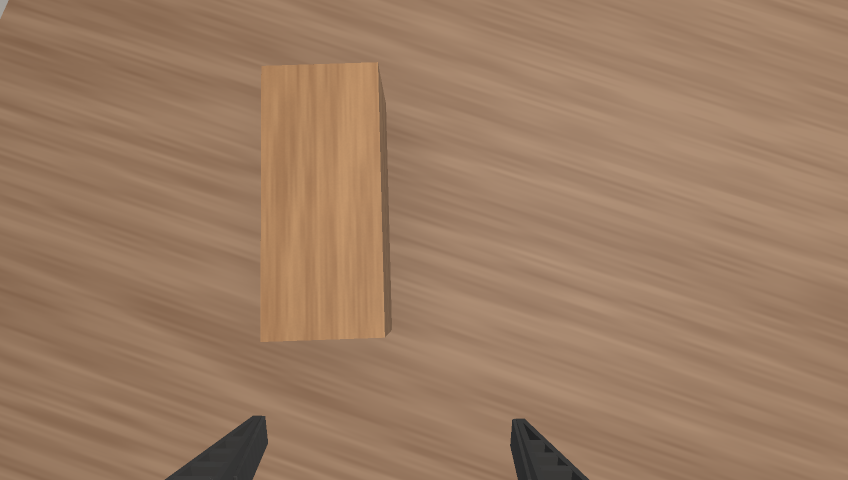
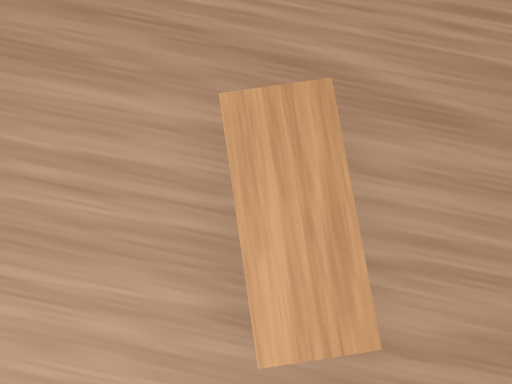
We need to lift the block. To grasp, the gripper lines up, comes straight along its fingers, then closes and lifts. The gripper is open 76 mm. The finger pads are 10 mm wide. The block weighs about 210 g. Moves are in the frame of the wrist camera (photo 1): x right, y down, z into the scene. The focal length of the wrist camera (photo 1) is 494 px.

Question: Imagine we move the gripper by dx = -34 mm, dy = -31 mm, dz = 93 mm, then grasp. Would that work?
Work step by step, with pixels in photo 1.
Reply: Open fingertips: [258, 296] and [410, 298]
Their height above the table: 20 mm
Way in: clear.
The fingers overlap it by 35 mm from their tips.
Width at the pads: 54 mm
Once gripped, the pads press on it head-on.
Weight: about 210 g
Center of mass: [331, 207]
The pads can hold that.
Answer: Yes

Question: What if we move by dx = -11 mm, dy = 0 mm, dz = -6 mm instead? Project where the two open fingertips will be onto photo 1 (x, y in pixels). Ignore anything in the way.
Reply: [223, 436] and [477, 439]

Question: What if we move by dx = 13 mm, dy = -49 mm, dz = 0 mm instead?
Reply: [308, 271] and [552, 274]
